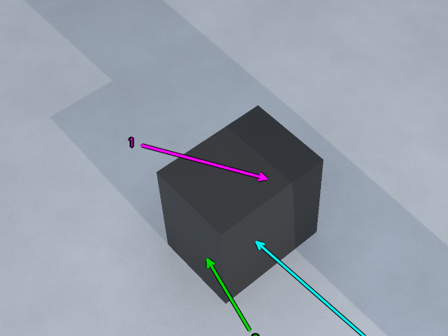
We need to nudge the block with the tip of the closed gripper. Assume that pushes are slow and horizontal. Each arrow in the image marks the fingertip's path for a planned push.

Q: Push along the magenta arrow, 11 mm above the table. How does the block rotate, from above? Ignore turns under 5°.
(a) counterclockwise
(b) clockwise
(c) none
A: b
